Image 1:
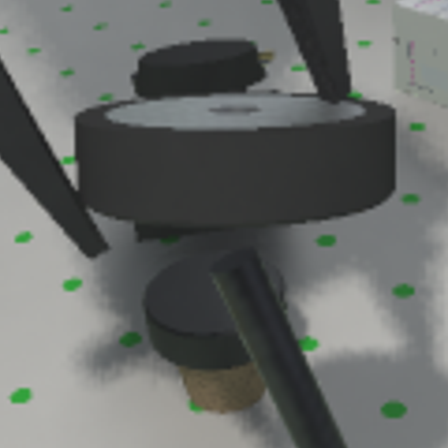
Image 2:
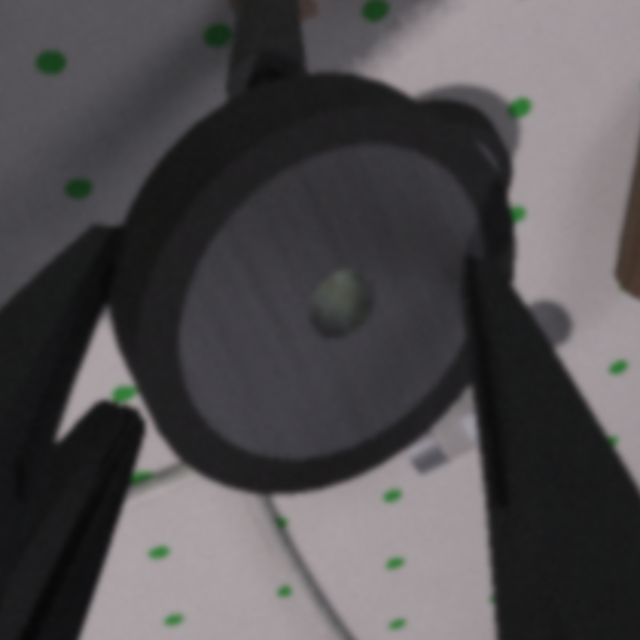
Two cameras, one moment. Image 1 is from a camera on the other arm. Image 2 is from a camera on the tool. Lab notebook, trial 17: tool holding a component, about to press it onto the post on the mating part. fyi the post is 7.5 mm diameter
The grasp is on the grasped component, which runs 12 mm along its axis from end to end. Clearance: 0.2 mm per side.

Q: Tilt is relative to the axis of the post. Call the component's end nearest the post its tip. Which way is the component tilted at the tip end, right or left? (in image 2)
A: Left

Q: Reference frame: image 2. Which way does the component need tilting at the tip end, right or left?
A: Right

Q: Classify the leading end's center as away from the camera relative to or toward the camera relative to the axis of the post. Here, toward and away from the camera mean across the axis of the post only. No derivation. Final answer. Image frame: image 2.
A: away

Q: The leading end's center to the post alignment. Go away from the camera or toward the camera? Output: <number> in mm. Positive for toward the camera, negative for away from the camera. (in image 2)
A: 3

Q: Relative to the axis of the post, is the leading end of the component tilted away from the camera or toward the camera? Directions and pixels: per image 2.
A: toward
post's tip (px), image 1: (233, 260)
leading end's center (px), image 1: (236, 192)
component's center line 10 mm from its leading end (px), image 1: (235, 122)
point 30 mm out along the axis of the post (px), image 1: (148, 74)
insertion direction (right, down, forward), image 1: [0.35, 0.84, 0.42]
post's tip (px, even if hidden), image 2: (266, 197)
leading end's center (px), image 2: (298, 253)
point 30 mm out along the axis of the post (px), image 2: (265, 312)
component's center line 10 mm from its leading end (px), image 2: (335, 296)
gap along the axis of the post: 10 mm
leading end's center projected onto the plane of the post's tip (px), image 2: (296, 221)
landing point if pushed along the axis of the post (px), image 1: (262, 251)
